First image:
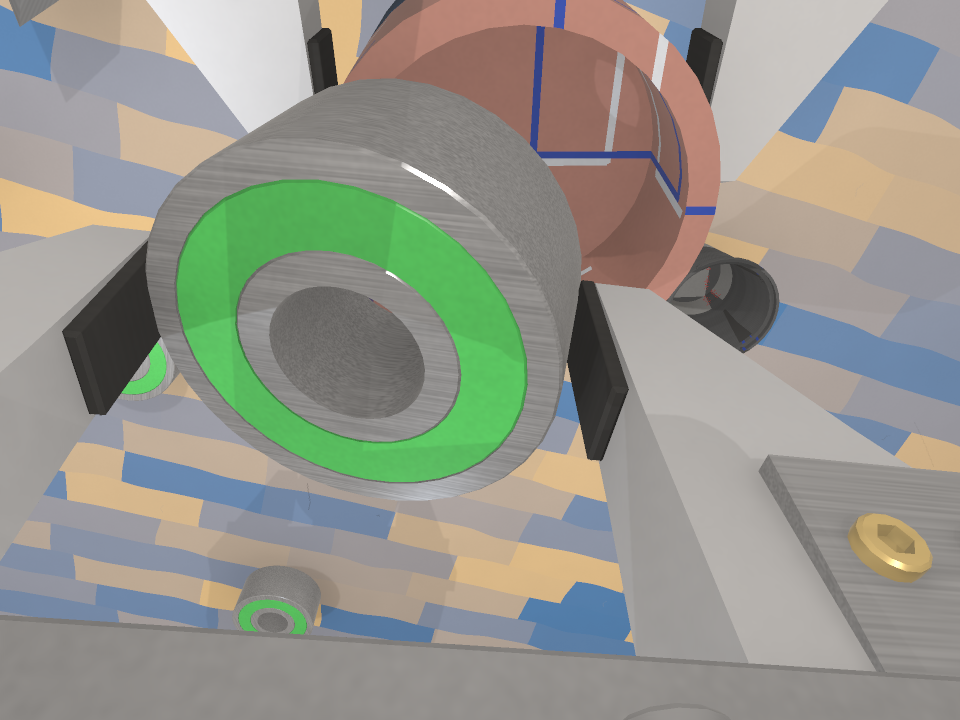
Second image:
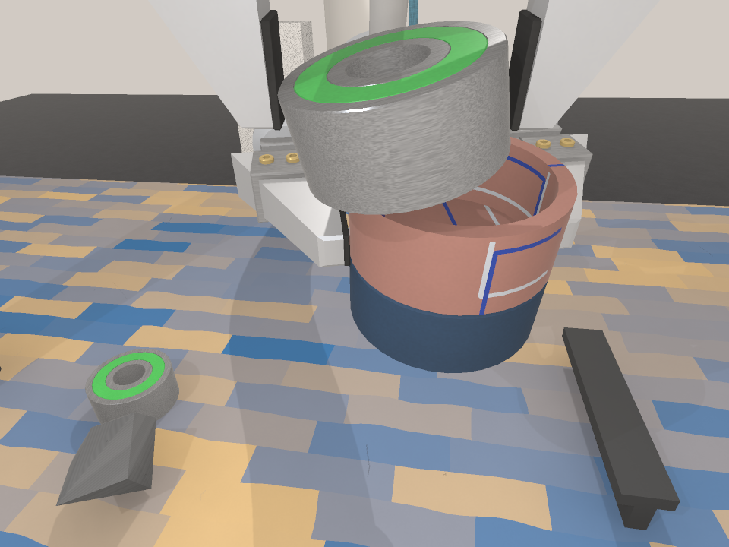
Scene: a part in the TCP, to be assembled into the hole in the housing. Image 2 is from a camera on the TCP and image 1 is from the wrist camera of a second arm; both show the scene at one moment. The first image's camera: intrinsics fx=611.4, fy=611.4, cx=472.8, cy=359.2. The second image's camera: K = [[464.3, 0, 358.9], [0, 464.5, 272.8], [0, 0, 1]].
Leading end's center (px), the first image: (406, 263)
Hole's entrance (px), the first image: (515, 214)
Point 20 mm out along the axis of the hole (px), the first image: (525, 298)
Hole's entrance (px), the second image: (458, 172)
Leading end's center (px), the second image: (404, 155)
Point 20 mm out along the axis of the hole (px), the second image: (471, 84)
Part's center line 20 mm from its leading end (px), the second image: (387, 60)
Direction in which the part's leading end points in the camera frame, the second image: [0.23, 0.74, 0.63]
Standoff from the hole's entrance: 6.8 mm
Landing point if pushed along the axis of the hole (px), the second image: (402, 183)
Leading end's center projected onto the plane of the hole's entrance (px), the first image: (411, 238)
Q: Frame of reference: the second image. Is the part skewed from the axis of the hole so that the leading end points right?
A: Yes
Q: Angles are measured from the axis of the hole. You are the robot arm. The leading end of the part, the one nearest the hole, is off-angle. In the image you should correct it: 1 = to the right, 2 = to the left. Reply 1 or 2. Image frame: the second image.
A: 2
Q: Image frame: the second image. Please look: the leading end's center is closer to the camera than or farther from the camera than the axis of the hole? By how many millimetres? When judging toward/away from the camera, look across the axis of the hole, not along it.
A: Closer, 7.2 mm
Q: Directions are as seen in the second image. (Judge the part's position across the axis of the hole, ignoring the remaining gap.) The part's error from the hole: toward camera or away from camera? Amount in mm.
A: Toward camera, 7.2 mm.
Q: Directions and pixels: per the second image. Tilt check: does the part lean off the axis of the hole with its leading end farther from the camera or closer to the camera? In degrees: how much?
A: Farther, 3°
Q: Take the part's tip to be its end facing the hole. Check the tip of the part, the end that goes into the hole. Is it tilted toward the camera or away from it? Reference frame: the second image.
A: Away from it
